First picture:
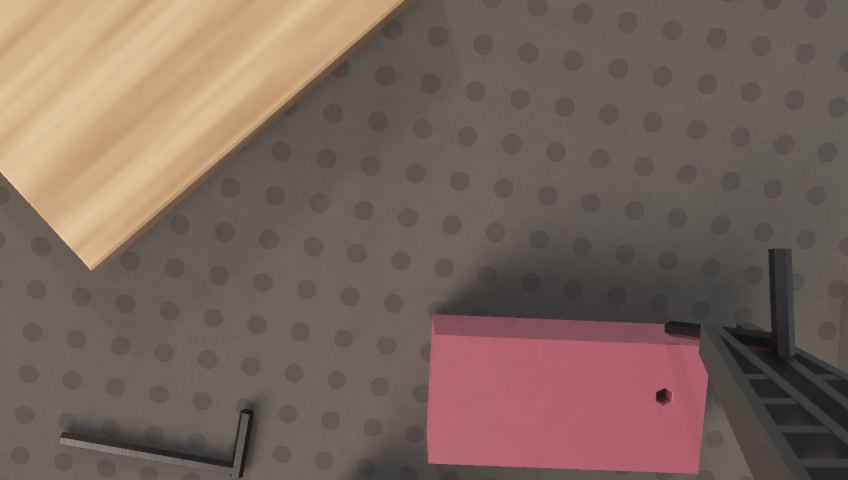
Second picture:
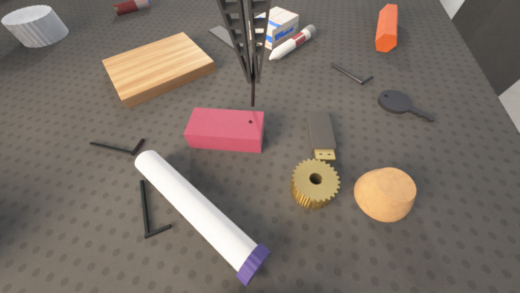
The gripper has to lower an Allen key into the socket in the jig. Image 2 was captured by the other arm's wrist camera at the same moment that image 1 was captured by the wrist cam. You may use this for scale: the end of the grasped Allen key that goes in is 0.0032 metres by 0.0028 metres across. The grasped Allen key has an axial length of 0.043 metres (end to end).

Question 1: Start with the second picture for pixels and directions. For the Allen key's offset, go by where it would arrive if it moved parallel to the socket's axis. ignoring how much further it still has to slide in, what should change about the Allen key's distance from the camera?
make it closer
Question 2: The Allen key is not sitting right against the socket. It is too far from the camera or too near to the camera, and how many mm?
Too far from the camera, by 15.1 mm.
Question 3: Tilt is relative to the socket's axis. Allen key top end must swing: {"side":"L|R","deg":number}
{"side":"L","deg":6}
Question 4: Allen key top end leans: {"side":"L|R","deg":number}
{"side":"R","deg":6}
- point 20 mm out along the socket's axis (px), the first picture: (700, 435)
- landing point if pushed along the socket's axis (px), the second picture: (252, 107)
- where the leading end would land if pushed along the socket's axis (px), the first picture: (668, 326)
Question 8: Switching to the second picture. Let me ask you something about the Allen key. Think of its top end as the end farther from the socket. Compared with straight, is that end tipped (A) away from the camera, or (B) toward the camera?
A
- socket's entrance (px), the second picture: (251, 121)
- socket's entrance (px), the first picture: (664, 396)
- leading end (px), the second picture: (252, 106)
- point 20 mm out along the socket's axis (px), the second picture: (249, 102)
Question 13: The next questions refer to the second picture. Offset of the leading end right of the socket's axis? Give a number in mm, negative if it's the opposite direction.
2.3
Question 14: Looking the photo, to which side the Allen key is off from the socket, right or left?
Right
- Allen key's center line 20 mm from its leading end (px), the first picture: (716, 334)
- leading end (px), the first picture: (670, 328)
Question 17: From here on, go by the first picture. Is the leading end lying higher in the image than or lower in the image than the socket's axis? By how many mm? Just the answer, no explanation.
15.3 mm higher
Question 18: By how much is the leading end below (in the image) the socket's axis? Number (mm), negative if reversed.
-15.3
